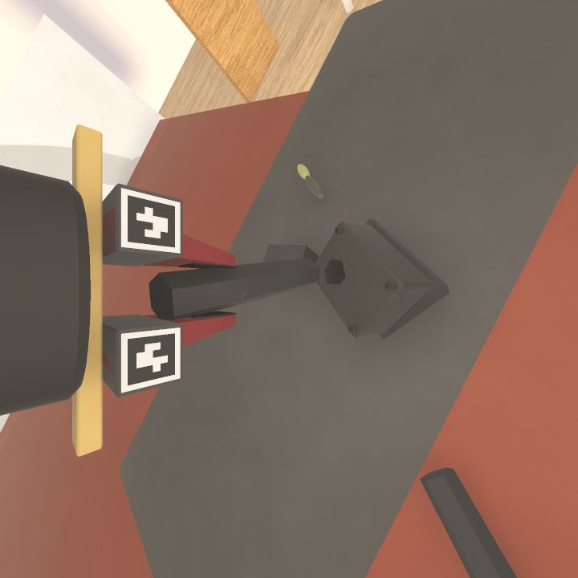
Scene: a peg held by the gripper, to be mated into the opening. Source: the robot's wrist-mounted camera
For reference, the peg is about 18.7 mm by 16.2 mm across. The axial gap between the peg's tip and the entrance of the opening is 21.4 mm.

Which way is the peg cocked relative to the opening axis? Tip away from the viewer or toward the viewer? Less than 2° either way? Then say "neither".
Away

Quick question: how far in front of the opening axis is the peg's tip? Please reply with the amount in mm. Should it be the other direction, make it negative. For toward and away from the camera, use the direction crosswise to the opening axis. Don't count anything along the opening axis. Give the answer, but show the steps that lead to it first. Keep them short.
Tip at (308, 272), opening at (334, 273)
Gap along the axis ≈ 21.4 mm
Pushed straight in, it lands at (332, 272)
Its miss has a component of 1.8 px away from the viewer
Scale that way ≈ 1.04 px/mm
Offset = 1.8 / 1.04 = 1.7 mm
Final answer: -1.7

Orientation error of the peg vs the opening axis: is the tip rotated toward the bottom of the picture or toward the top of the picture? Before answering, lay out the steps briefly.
Tip at (308, 272)
50 mm back along its center line: (253, 282)
If it were straight, that would be at (234, 272)
The difference has a component of 9.8 px toward the bottom of the picture
At about 1.96 px/mm, that's 9.8 / 1.96 = 5.0 mm
Its back end leans asin(5.0 / 50) = 6° that way, so its tip points toward the top of the picture
Final answer: Up
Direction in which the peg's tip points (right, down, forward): [0.61, -0.15, 0.78]
